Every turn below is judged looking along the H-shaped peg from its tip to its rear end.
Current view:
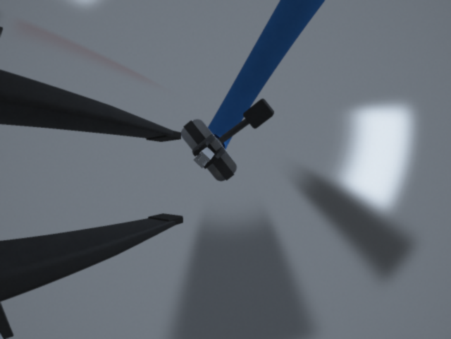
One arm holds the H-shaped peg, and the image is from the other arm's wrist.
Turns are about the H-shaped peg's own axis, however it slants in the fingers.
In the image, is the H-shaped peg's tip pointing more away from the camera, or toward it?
Toward
